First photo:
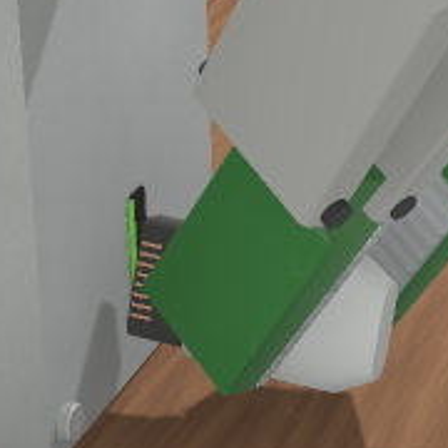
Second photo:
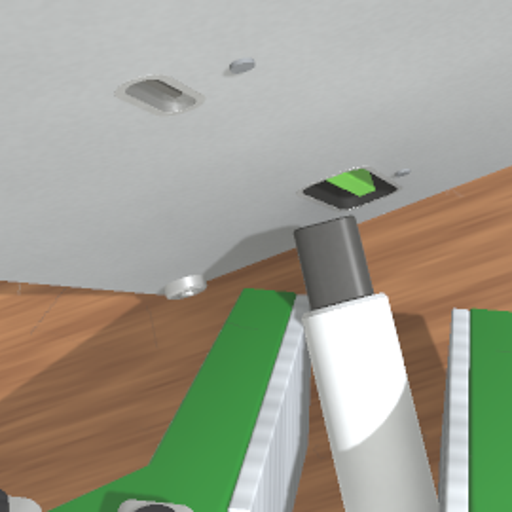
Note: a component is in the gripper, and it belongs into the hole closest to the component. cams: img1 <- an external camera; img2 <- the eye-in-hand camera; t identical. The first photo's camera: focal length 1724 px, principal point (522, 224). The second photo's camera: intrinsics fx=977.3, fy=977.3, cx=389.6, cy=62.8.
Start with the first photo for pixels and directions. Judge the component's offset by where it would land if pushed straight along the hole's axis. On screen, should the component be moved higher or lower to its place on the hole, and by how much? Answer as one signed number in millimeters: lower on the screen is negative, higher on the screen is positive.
+4 mm
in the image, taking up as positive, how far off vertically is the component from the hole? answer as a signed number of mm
-4 mm
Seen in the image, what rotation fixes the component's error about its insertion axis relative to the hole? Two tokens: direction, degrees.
anticlockwise 14
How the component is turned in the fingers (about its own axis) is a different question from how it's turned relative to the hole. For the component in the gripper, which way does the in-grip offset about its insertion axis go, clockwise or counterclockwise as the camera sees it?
clockwise
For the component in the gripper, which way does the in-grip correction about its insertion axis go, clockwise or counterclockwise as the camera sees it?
counterclockwise
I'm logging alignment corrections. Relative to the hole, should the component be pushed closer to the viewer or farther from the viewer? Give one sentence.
It should be pushed farther from the viewer.
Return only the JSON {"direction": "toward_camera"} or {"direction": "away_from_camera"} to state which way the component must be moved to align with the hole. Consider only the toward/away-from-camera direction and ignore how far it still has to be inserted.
{"direction": "away_from_camera"}
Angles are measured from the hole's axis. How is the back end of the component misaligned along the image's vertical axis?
Tilted down
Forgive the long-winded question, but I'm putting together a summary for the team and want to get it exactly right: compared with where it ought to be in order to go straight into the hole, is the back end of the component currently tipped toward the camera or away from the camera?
Toward
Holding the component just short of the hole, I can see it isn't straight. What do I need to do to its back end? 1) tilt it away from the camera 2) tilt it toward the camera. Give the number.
1
